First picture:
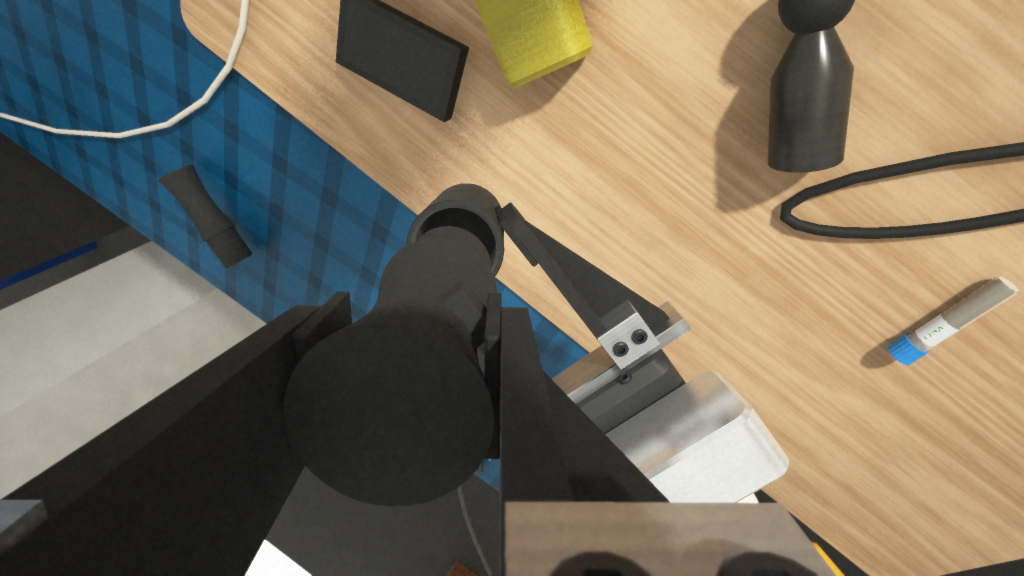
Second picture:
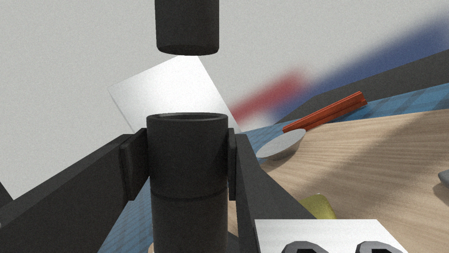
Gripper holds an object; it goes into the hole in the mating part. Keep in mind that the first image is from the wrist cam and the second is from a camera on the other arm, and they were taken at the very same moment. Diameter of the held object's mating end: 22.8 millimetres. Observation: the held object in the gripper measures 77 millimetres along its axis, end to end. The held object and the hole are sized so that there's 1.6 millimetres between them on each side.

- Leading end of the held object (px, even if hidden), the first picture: x=449, y=267
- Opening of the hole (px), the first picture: x=455, y=249
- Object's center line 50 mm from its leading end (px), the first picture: x=422, y=337
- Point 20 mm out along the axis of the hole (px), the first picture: x=448, y=265
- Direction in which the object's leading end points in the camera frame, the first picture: [-0.01, -0.31, 0.95]
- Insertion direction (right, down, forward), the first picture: [-0.01, -0.31, 0.95]
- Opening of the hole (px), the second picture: x=188, y=115
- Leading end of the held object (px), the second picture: x=188, y=51
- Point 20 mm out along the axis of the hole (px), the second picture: x=186, y=61
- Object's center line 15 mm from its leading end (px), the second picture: x=187, y=7
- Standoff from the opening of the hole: 23.9 mm
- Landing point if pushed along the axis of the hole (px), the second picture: x=190, y=115
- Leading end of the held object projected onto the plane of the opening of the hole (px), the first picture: x=457, y=248

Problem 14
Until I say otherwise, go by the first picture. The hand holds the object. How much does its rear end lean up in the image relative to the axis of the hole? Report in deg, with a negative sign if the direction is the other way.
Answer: 0
